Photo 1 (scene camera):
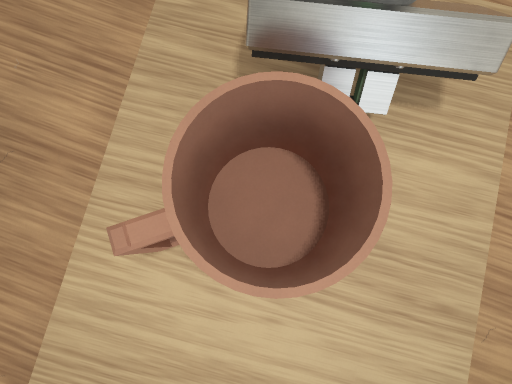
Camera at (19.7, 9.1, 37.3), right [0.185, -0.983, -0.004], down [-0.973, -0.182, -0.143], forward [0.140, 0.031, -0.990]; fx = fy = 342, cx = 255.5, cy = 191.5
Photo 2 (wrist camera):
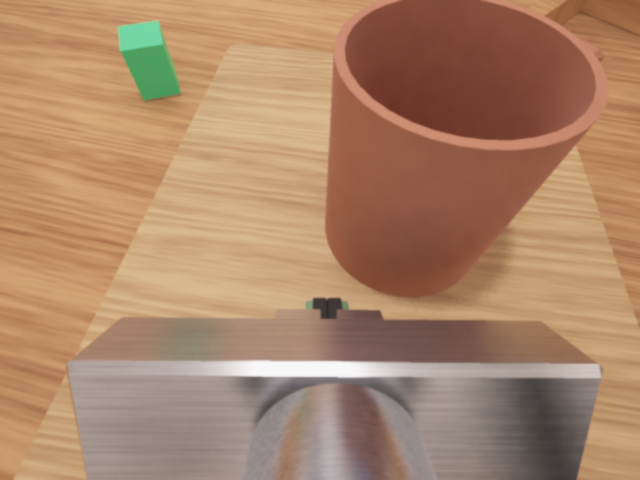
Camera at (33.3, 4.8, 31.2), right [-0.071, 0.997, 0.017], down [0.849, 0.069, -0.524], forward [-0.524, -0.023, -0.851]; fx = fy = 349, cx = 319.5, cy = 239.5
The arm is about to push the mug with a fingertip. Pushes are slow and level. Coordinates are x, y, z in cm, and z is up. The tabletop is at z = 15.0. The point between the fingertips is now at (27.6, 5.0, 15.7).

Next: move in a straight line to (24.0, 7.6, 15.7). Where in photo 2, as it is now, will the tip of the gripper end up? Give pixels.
(381, 249)

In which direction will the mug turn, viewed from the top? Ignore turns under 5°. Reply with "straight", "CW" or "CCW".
straight
